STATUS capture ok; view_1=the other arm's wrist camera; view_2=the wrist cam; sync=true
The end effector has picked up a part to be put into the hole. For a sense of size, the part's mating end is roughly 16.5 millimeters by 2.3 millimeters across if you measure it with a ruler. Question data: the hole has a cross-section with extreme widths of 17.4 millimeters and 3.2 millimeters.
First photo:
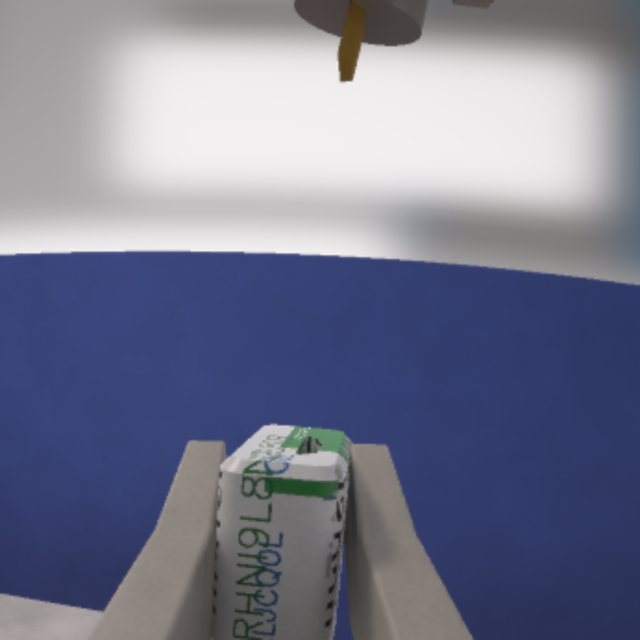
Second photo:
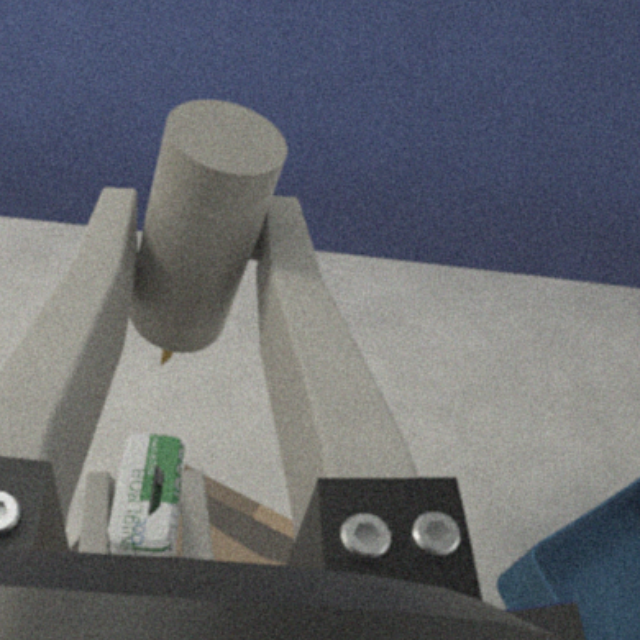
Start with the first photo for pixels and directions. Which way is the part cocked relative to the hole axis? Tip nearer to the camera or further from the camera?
Further
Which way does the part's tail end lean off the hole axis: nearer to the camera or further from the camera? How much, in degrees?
Nearer, 3.1°
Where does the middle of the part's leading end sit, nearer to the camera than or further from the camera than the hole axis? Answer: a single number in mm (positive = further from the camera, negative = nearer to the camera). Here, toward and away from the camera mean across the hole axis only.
1.0
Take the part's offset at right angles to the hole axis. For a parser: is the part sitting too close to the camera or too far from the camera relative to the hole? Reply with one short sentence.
It is too far from the camera.
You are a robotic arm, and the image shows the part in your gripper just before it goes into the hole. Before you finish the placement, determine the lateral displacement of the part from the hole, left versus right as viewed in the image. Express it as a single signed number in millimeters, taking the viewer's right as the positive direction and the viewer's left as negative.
+2.1 mm
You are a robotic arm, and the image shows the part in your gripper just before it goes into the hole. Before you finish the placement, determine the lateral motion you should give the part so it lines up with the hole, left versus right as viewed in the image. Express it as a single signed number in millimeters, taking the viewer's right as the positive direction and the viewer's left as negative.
-2.1 mm
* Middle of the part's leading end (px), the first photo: [345, 70]
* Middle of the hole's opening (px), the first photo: [310, 445]
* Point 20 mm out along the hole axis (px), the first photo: [319, 316]
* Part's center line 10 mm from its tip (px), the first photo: [358, 15]
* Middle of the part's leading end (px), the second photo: [168, 338]
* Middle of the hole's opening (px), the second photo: [156, 490]
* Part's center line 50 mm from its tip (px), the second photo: [225, 140]
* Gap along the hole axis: 59.7 mm
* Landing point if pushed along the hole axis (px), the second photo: [164, 487]
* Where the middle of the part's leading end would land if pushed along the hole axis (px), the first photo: [324, 445]
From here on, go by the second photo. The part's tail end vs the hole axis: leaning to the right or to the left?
Right
